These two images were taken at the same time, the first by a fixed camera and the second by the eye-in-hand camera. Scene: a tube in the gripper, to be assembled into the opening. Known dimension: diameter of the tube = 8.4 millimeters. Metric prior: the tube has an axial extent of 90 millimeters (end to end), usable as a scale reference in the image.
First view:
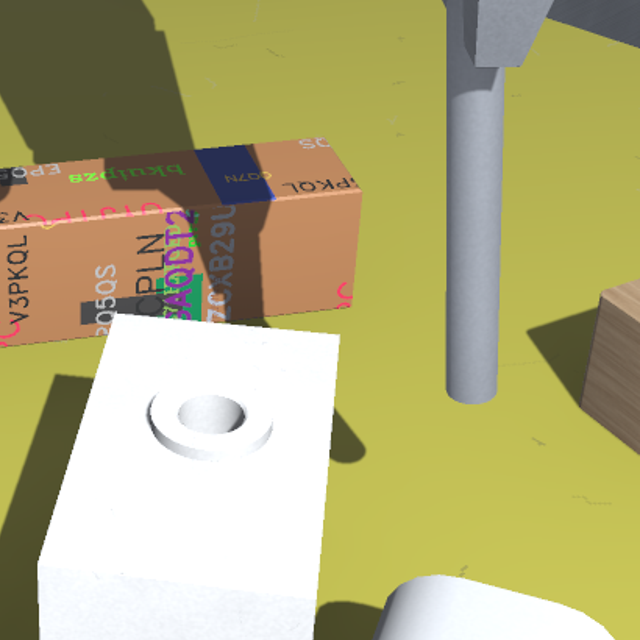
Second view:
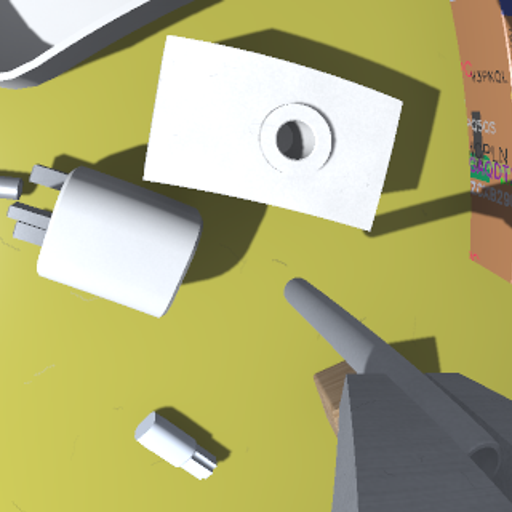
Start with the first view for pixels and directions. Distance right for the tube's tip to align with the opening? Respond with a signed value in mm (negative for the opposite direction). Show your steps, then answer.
Tip at (471, 389), opening at (211, 412)
Gap along the axis ≈ 2.6 mm
Pushed straight in, it lands at (469, 401)
Its miss has a component of 255.8 px right
Scale that way ≈ 6.03 px/mm
Offset = 255.8 / 6.03 = 42.4 mm
So: -42.4

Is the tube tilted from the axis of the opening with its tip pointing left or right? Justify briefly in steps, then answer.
Tip at (471, 389)
50 mm back along its center line: (474, 124)
If it were straight, that would be at (511, 122)
The difference has a component of 36.5 px left
At about 6.8 px/mm, that's 36.5 / 6.8 = 5.4 mm
Its tail end leans asin(5.4 / 50) = 6° that way, so its tip points right
So: right

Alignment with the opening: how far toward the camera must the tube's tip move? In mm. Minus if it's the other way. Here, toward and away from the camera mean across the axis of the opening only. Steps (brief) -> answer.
The first view: tip at (471, 389), opening at (211, 412)
The second view: tip at (297, 291), opening at (296, 140)
Let g be the gap along the axis, d the offset away from the first view's camera, and s the offset to the right in the first view
s ≈ 42.4 mm
In the first view it looks 6.0 mm out along the axis: 0.8 g + 0.6 d - 0.06 s = 6.0
In the second view it looks 5.7 mm out along the axis: 0.3 g + 0.95 d - 0.12 s = 5.7
Solving: g = 2.8 mm, d = 10.5 mm
So: +10.5
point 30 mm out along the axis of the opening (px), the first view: (218, 260)
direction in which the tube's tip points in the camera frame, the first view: [0.12, 0.84, 0.52]
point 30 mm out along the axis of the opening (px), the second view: (337, 146)
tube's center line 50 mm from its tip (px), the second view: (367, 353)
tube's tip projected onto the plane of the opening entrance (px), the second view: (295, 288)
